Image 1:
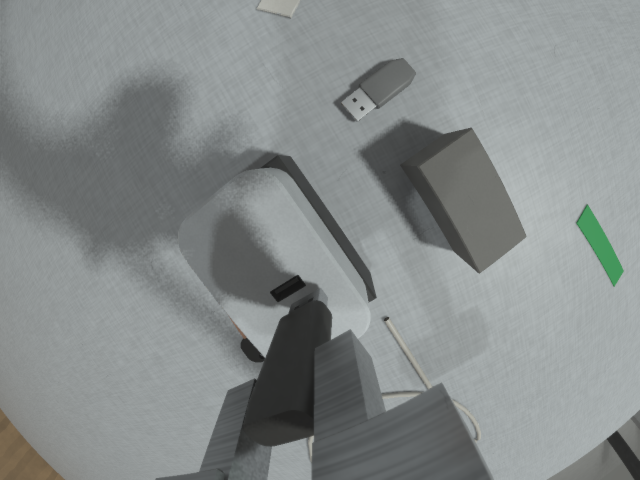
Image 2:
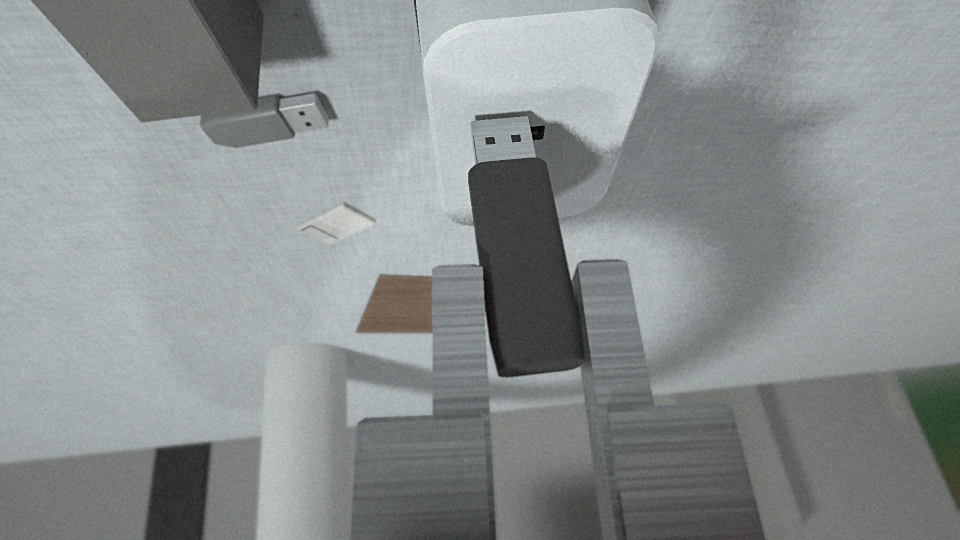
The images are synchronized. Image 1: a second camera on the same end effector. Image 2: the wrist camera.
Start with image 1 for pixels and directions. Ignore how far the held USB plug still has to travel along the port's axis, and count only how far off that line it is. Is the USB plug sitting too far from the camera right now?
Yes

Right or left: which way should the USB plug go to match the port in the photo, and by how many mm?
Left, 8 mm

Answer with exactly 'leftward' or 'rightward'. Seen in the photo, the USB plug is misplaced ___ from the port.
rightward

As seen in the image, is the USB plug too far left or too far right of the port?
Too far right
